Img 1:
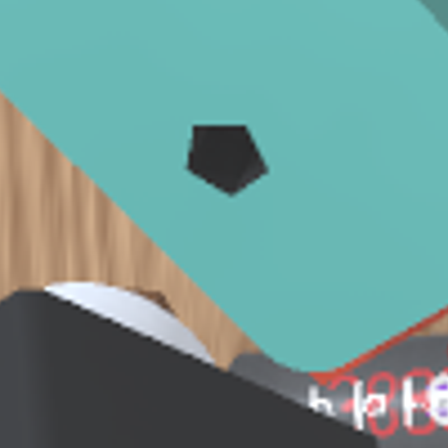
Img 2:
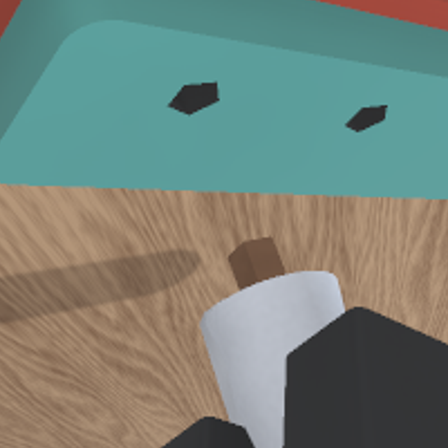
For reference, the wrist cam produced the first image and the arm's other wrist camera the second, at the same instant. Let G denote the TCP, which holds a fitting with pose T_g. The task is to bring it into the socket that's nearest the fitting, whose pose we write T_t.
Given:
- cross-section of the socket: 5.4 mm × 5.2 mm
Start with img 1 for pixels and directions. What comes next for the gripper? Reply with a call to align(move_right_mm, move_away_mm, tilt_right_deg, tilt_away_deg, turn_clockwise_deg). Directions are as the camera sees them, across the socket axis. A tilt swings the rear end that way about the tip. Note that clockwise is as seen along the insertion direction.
align(0.0, 0.0, 0, 0, 0)
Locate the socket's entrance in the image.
(225,158)
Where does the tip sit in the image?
(143,317)
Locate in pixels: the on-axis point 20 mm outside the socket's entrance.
(124,354)
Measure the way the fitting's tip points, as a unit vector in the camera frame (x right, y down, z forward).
[0.36, -0.62, 0.70]
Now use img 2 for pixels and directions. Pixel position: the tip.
(251,248)
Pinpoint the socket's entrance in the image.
(195,98)
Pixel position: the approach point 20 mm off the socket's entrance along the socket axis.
(263,280)
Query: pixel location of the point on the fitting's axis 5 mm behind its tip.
(269,296)
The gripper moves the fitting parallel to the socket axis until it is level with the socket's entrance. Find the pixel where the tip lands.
(195,98)
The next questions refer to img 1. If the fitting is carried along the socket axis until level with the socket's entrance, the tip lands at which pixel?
(225,158)
